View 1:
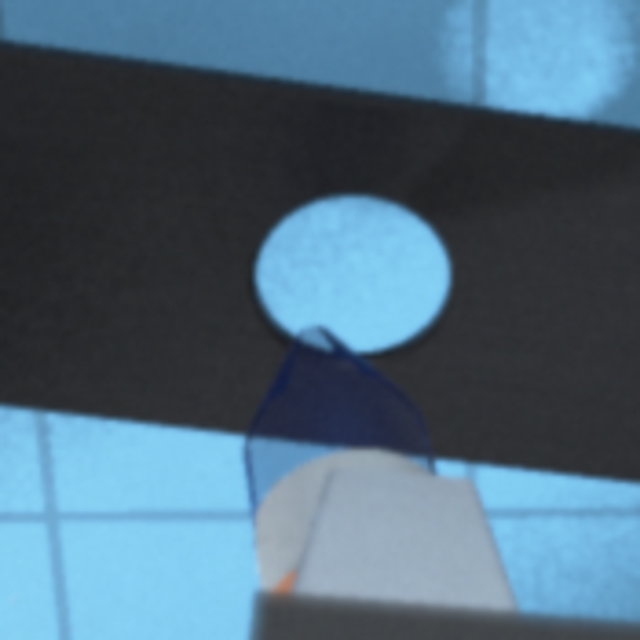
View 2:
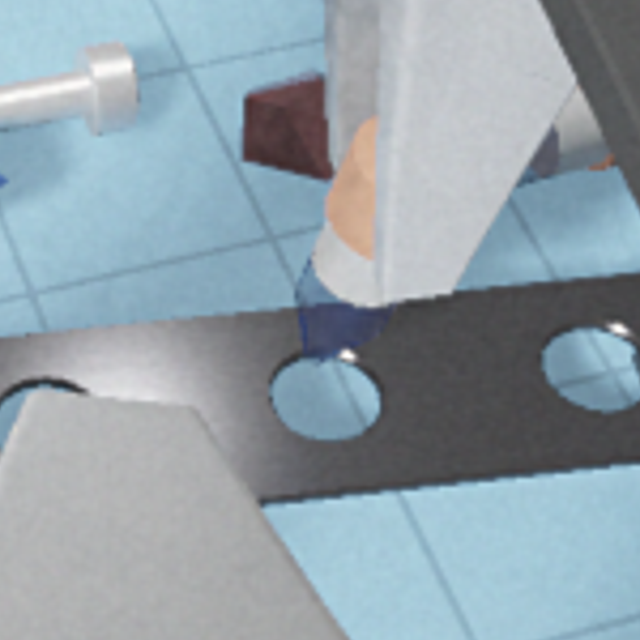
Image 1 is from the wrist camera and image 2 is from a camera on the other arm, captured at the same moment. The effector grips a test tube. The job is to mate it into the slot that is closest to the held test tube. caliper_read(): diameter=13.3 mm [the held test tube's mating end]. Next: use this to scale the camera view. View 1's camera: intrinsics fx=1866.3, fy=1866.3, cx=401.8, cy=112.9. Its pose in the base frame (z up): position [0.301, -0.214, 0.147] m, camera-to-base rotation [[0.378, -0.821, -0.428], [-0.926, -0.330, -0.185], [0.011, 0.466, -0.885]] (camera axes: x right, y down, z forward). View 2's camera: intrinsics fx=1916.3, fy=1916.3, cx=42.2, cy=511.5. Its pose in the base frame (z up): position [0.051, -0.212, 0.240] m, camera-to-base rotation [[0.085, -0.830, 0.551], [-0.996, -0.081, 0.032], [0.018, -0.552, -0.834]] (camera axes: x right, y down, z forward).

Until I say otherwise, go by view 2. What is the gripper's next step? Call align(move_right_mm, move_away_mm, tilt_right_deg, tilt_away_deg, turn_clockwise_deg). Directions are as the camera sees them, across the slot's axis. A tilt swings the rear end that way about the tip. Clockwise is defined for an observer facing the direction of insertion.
align(2.8, 1.0, -10, -1, 0)
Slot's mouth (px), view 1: (352, 284)
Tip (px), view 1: (314, 342)
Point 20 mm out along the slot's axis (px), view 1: (349, 435)
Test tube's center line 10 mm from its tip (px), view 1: (331, 428)
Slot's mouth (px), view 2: (326, 393)
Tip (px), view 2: (315, 355)
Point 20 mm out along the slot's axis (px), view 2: (347, 305)
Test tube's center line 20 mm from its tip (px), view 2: (361, 265)
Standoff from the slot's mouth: 9.2 mm
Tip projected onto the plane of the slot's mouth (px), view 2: (306, 394)
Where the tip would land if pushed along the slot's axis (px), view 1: (317, 277)
